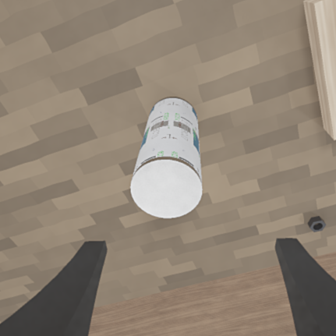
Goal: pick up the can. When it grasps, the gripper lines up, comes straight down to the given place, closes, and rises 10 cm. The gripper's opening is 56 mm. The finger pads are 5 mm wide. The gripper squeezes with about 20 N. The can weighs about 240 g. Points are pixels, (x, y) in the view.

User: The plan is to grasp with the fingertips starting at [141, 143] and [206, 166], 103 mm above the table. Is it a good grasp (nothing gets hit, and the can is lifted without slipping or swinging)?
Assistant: Yes
